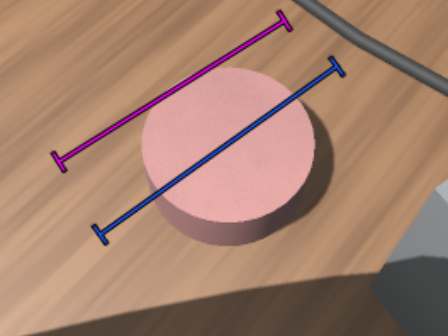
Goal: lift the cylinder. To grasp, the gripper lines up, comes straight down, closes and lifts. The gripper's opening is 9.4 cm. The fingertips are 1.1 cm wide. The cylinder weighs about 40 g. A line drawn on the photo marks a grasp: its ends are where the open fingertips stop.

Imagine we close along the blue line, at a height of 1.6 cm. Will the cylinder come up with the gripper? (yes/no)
yes
